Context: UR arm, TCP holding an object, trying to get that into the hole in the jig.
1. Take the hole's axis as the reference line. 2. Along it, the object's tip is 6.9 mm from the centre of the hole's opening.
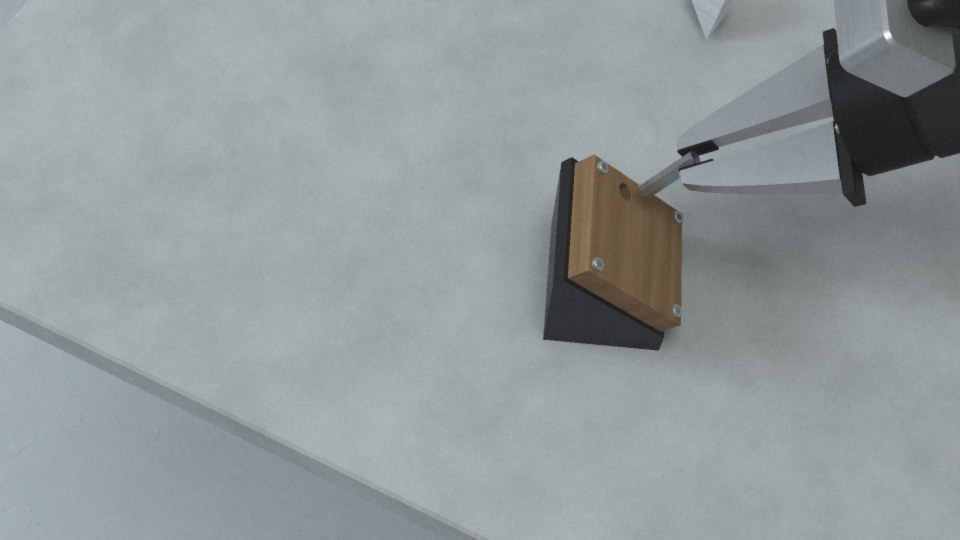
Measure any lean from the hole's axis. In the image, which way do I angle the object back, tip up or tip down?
Tip up
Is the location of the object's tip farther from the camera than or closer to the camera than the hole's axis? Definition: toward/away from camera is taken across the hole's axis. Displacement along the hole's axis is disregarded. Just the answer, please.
farther
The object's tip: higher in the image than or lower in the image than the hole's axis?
lower
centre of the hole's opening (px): x=625, y=191
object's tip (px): x=642, y=192
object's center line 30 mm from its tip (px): x=688, y=162
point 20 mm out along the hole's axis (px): x=656, y=178
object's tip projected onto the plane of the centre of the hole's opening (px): x=632, y=197
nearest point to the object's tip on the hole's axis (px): x=636, y=187
